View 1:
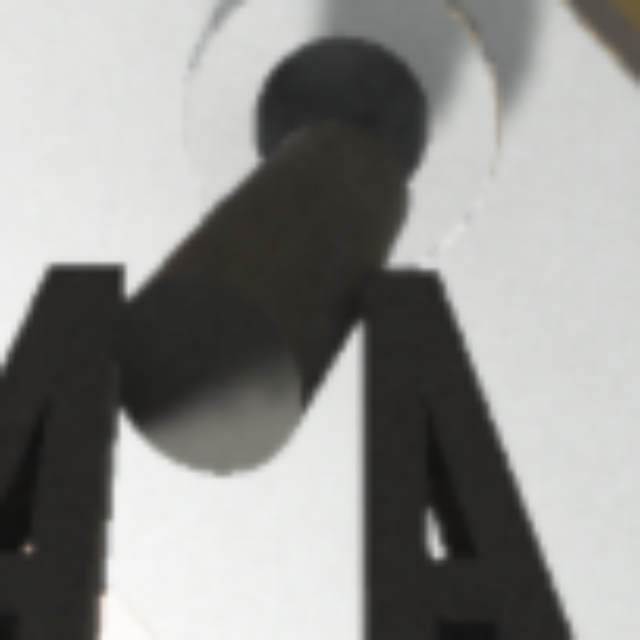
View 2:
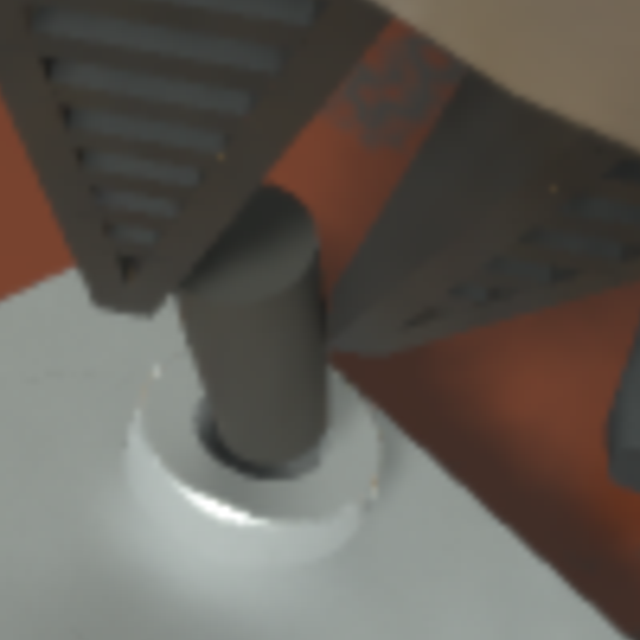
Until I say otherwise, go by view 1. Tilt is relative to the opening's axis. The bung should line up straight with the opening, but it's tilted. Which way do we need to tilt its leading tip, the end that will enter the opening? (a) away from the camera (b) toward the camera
a
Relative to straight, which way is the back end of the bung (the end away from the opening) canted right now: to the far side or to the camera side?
Far side
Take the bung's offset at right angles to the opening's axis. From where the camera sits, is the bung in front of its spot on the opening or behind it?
behind
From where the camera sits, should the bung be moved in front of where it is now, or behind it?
in front
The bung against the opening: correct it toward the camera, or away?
toward the camera
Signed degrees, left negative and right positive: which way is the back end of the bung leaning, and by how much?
-20°
